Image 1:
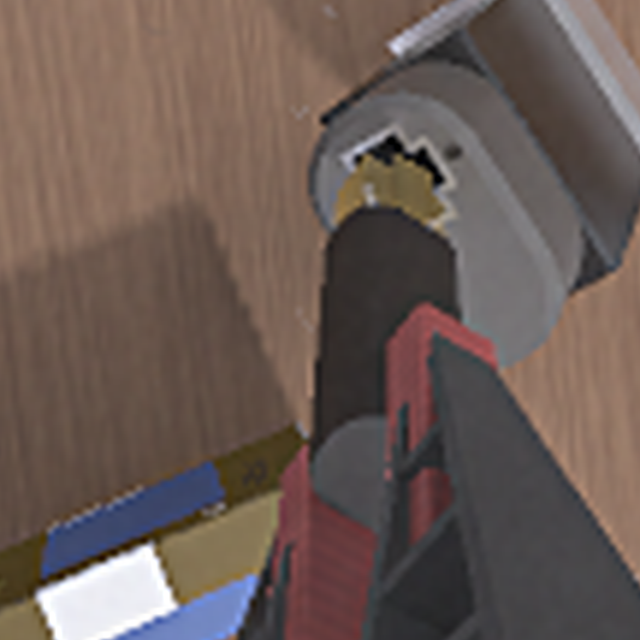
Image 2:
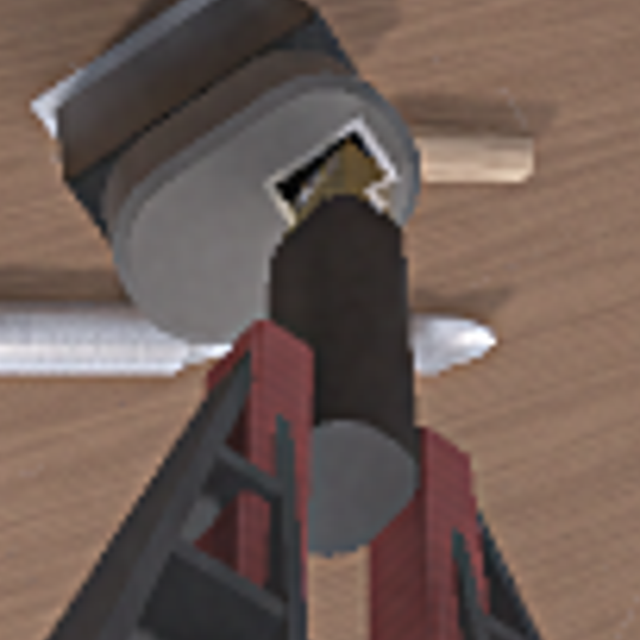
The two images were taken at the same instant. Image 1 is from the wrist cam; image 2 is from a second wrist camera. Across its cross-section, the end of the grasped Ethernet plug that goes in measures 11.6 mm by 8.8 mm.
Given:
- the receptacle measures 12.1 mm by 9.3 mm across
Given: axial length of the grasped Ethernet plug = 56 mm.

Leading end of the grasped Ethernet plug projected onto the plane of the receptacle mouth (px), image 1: (399, 186)
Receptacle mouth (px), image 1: (398, 185)
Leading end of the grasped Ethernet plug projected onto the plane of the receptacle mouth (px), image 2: (330, 180)
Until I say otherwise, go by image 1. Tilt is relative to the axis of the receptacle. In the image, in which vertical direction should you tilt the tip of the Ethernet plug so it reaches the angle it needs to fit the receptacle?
Down
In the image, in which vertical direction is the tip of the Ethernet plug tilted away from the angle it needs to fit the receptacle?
Up
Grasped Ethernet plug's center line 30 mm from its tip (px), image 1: (390, 326)
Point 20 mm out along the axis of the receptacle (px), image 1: (356, 232)
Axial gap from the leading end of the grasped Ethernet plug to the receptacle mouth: 4.5 mm
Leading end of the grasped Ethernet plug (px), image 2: (337, 189)
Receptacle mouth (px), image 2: (330, 180)
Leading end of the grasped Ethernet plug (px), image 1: (390, 195)
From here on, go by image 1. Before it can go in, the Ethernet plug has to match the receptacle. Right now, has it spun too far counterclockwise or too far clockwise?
counterclockwise
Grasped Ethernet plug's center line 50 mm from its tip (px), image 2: (335, 448)
